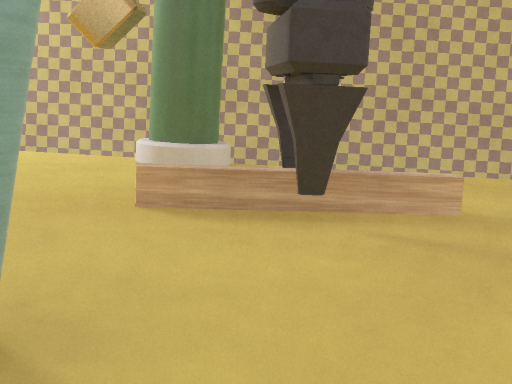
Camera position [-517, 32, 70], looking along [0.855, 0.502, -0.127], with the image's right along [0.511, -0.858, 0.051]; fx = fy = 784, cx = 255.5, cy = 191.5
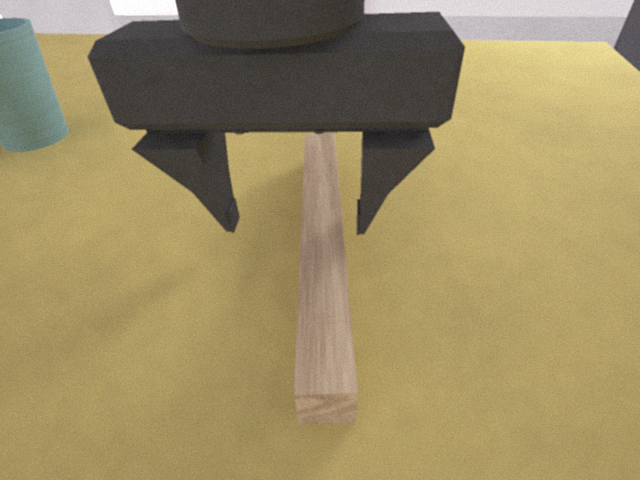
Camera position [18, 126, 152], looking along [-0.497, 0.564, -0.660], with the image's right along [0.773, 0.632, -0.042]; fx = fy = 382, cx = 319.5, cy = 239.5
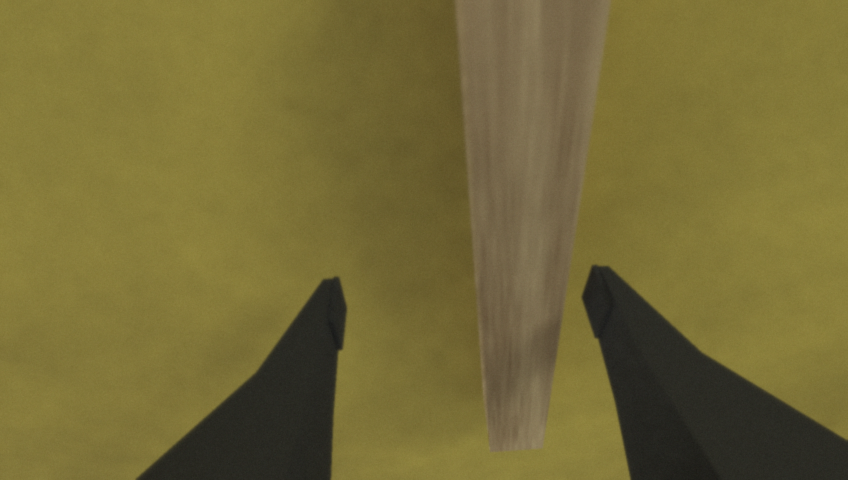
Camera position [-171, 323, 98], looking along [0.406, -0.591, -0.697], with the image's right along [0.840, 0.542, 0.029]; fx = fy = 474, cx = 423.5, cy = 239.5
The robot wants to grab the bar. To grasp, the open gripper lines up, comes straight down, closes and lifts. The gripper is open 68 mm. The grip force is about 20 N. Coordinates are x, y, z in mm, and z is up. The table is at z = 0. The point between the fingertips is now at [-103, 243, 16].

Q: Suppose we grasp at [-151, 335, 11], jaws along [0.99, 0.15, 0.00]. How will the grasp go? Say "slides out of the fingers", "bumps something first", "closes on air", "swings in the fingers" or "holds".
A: slides out of the fingers
